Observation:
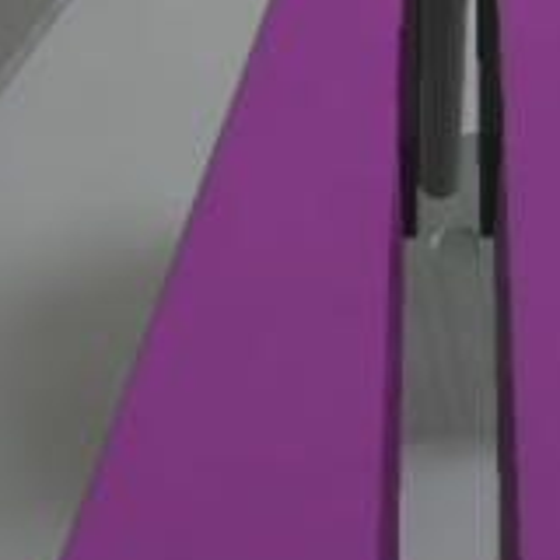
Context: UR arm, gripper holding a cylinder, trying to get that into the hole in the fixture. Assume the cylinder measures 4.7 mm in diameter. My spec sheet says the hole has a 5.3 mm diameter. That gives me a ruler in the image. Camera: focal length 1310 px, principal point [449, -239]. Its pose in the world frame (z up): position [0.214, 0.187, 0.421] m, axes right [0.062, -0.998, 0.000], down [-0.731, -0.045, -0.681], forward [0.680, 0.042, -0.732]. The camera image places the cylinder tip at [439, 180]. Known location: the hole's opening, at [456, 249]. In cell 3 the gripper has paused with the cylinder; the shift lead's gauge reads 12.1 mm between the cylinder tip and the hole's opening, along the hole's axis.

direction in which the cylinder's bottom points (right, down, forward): [-0.02, 0.79, 0.61]
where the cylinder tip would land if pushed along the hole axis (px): [440, 226]
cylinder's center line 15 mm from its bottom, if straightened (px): [438, 116]
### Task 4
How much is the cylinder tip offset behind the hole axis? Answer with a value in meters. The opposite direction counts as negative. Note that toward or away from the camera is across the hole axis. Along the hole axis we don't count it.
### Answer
0.003
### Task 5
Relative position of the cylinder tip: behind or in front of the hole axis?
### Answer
behind
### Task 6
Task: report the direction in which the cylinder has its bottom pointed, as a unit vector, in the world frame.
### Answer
[-0.16, 0.01, -0.99]
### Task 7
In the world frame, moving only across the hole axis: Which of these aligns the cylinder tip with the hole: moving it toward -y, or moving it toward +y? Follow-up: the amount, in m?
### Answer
0.002 m -y
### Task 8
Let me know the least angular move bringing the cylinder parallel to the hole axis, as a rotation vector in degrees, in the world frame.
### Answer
[-1, -9, 0]
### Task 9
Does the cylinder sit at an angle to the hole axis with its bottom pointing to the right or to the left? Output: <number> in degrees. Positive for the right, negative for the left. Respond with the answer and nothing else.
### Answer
-1
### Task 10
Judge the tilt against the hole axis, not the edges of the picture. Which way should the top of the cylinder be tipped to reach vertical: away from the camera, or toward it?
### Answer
toward
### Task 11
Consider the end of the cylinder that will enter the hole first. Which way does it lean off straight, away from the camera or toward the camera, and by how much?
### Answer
Toward the camera, 9°
